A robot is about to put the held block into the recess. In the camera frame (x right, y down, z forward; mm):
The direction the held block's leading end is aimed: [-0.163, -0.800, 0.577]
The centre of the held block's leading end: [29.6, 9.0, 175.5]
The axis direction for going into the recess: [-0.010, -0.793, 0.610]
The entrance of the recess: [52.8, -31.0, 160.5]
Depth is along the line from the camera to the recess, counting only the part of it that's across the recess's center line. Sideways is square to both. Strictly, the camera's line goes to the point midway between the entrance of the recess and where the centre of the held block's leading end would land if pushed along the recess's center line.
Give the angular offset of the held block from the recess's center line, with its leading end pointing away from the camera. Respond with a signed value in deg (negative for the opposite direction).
-4.5
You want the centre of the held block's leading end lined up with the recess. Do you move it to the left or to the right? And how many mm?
Right, 33.8 mm
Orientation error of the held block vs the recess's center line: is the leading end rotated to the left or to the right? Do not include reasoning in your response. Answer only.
Left
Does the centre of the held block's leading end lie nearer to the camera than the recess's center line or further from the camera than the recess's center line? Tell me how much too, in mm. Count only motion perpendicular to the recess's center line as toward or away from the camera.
Further, 26.9 mm
